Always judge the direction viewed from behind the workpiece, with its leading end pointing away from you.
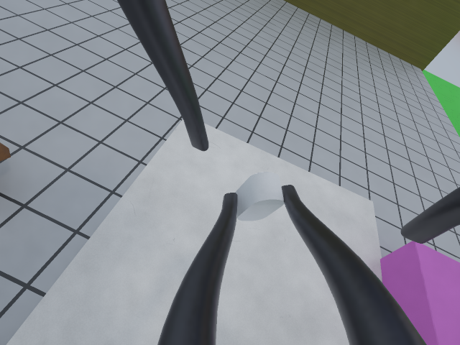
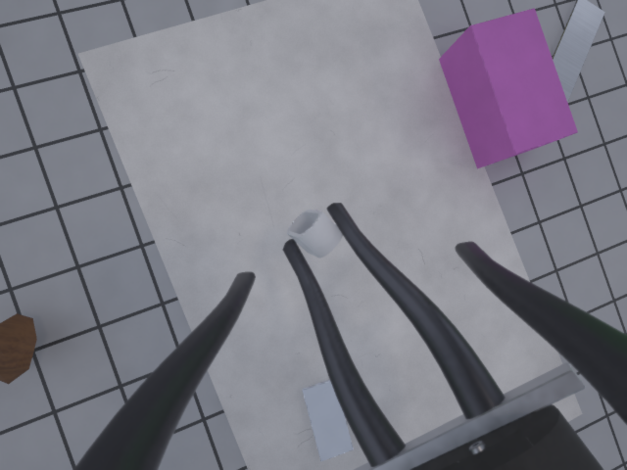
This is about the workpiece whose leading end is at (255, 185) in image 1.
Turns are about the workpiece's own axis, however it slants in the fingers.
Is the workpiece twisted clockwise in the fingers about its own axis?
yes
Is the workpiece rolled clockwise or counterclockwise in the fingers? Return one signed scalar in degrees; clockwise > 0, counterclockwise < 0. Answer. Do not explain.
29
